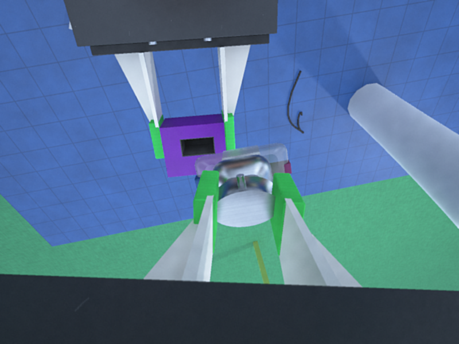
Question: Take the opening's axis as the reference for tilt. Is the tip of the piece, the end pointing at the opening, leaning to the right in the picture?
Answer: Yes
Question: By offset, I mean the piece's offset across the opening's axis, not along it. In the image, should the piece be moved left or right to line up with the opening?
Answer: Left
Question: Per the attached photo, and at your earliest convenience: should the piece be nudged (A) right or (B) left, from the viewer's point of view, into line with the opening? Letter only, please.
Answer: B
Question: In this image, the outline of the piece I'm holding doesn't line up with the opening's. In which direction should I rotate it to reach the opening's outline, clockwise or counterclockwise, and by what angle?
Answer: Clockwise, 7°.
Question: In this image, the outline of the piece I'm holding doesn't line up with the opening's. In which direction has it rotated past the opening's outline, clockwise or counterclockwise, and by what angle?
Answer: Counterclockwise, 7°.
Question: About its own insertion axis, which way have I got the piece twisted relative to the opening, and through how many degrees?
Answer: Counterclockwise, through 7 degrees.
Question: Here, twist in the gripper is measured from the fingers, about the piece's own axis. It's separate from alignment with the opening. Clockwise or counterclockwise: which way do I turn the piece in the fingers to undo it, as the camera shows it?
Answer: clockwise
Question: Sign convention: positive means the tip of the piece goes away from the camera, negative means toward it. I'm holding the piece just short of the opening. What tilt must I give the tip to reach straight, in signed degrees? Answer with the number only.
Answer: -3
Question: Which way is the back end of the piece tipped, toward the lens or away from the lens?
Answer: Toward the lens
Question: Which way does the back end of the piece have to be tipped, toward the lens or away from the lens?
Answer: Away from the lens
